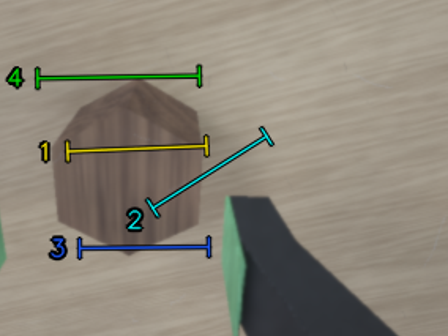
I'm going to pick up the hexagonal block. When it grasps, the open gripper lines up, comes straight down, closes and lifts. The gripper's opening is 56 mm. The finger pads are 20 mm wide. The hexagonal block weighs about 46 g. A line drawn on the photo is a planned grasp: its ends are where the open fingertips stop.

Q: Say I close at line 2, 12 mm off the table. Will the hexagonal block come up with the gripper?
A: No
